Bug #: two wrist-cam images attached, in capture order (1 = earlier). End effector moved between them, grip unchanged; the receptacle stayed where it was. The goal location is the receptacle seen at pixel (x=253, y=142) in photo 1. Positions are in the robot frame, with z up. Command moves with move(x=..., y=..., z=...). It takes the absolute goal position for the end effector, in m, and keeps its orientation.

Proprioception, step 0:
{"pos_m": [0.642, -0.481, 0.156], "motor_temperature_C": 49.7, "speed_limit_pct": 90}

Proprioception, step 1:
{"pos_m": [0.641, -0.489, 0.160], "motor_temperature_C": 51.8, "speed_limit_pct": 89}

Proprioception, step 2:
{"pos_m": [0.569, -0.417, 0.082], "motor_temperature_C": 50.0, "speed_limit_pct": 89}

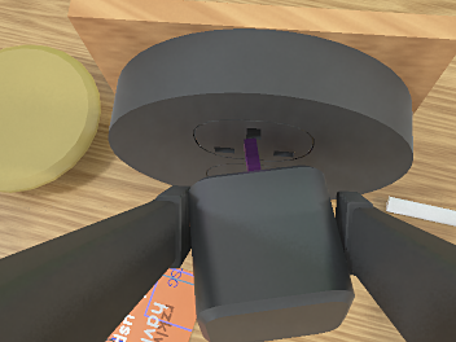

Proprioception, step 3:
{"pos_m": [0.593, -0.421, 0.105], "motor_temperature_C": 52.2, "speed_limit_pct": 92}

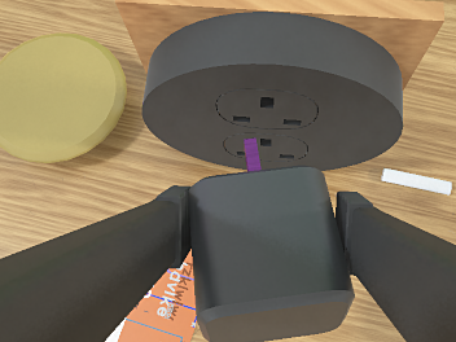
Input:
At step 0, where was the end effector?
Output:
[0.642, -0.481, 0.156]
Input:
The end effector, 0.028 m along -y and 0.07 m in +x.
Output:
move(x=0.663, y=-0.449, z=0.105)
